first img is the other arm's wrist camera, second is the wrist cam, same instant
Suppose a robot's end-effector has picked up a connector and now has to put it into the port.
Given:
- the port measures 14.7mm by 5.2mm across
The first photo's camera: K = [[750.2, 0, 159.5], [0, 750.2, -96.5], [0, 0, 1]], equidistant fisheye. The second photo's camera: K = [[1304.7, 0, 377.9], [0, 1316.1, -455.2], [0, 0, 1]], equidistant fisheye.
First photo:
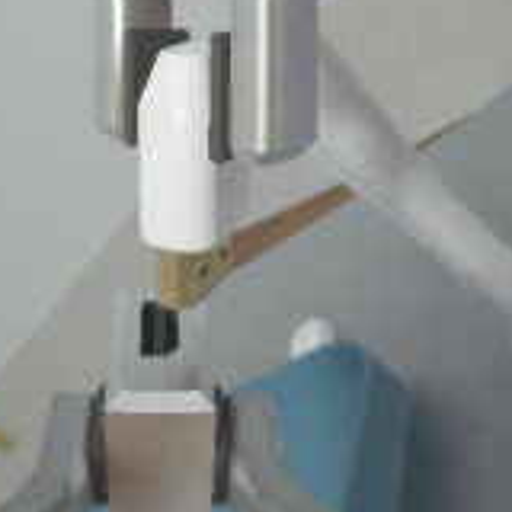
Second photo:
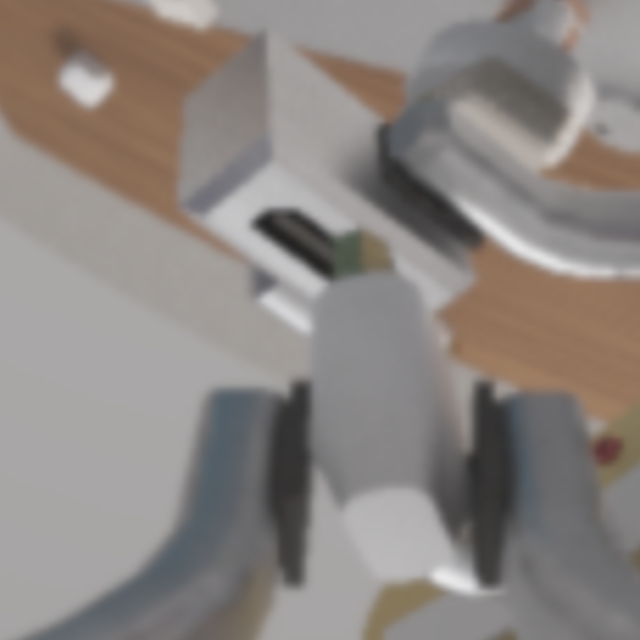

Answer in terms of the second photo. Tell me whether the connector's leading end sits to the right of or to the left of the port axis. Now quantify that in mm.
5.4 mm right
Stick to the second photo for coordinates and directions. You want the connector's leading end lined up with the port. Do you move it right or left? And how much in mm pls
5.4 mm left
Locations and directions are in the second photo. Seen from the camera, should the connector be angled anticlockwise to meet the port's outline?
Yes
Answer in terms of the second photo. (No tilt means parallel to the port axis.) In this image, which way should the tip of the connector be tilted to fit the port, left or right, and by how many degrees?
Left, 3 degrees
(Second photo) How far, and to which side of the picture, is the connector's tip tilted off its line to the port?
3° to the right
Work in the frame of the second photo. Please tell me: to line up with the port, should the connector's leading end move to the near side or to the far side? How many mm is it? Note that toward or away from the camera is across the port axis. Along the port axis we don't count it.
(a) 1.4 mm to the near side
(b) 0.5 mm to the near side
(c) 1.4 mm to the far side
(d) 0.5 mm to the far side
c
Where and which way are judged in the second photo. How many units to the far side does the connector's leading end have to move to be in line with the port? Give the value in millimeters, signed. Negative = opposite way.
1.4
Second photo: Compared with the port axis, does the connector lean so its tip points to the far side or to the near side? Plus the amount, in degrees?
2° to the far side
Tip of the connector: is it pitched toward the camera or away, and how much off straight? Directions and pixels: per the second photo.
Away, 2°
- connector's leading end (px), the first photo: [198, 287]
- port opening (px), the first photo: [159, 327]
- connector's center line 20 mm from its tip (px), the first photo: [198, 145]
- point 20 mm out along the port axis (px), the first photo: [159, 199]
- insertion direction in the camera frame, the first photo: [0.00, 1.00, 0.03]
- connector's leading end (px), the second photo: [378, 282]
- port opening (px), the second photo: [317, 249]
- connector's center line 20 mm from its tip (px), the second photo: [390, 427]
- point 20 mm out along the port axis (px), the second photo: [330, 386]
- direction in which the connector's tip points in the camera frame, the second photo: [-0.05, -0.10, 0.99]
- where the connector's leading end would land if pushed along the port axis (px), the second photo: [370, 232]
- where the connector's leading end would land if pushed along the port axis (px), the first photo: [197, 336]
